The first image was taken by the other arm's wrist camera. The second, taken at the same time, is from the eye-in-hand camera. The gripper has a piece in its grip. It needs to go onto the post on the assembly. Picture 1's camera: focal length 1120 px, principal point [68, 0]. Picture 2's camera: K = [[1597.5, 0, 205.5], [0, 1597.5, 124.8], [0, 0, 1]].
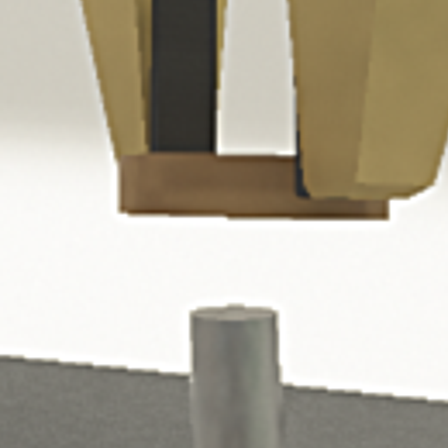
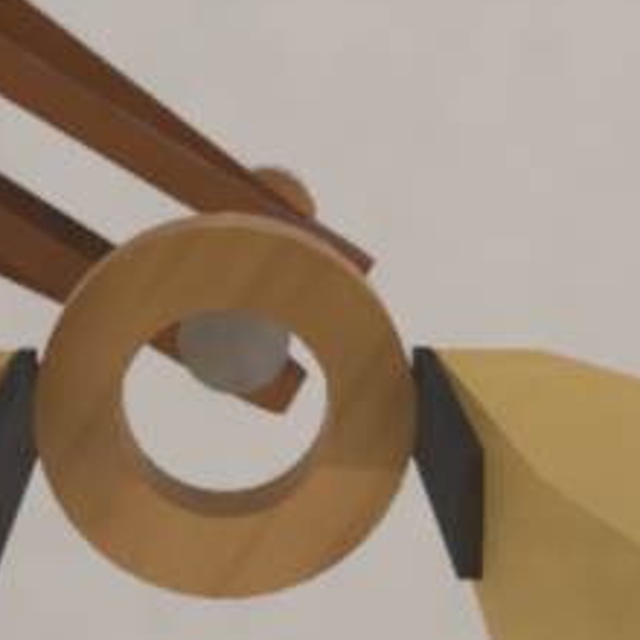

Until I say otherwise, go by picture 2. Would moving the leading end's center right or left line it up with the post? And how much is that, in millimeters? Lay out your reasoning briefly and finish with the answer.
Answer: Leading end at [224, 392], post at [233, 338]
Gap along the axis ≈ 9.0 mm
Pushed straight on, it lands at [230, 369]
Its miss has a component of 3.4 px left
Scale that way ≈ 12.47 px/mm
Offset = 3.4 / 12.47 = 0.3 mm
=> right, 0.3 mm
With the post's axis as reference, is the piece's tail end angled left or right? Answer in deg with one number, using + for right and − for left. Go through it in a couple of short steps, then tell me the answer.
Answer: Leading end at [224, 392]
10 mm back along its center line: [224, 432]
If it were straight, that would be at [217, 421]
The difference has a component of 7.3 px right
At about 14.62 px/mm, that's 7.3 / 14.62 = 0.5 mm
Its tail end leans asin(0.5 / 10) = 3° that way, so its leading end points left
=> 3
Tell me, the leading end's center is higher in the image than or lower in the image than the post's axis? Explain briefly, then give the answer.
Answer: Leading end at [224, 392], post at [233, 338]
Gap along the axis ≈ 9.0 mm
Pushed straight on, it lands at [230, 369]
Its miss has a component of 31.2 px toward the bottom of the picture
Scale that way ≈ 12.42 px/mm
Offset = 31.2 / 12.42 = 2.5 mm
=> lower
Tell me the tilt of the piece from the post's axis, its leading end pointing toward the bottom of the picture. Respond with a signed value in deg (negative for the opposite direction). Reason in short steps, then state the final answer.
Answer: Leading end at [224, 392]
10 mm back along its center line: [224, 432]
If it were straight, that would be at [217, 421]
The difference has a component of 11.7 px toward the bottom of the picture
At about 14.54 px/mm, that's 11.7 / 14.54 = 0.8 mm
Its tail end leans asin(0.8 / 10) = 5° that way, so its leading end points toward the top of the picture
=> -5
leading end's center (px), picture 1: [251, 218]
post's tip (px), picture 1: [233, 311]
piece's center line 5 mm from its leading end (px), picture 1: [251, 168]
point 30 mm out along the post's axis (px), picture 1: [219, 12]
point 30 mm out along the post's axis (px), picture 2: [211, 419]
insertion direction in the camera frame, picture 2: [0.06, -0.03, 1.00]
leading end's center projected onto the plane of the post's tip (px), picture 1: [256, 309]
